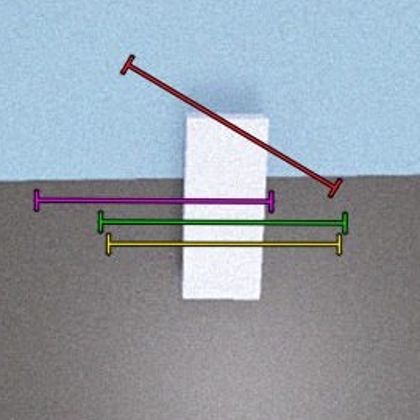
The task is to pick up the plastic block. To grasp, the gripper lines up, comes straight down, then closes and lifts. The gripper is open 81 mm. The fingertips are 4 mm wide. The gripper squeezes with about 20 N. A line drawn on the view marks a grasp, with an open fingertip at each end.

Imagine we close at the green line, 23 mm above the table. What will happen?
The fingers miss it, and close on air.
